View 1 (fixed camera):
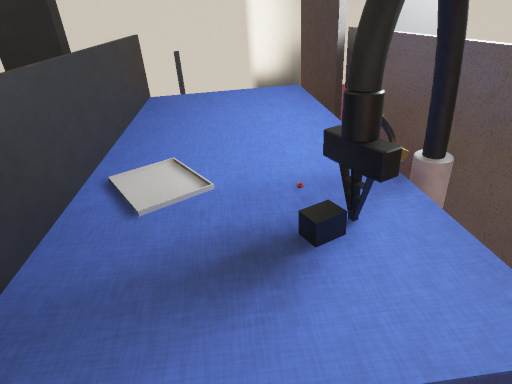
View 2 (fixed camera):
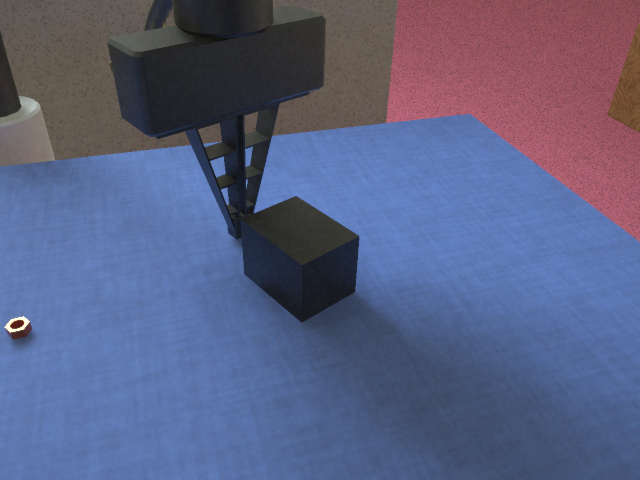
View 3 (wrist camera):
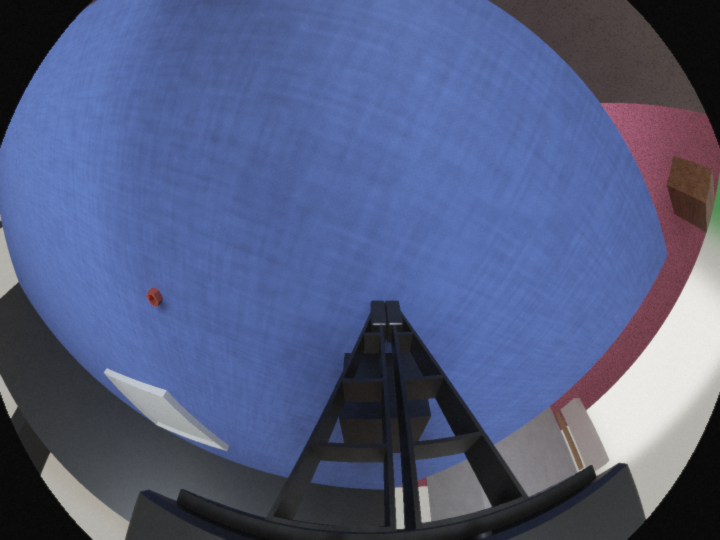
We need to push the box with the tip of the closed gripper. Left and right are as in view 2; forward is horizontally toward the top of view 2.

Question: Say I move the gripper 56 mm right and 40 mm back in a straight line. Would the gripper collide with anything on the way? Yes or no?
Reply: Yes
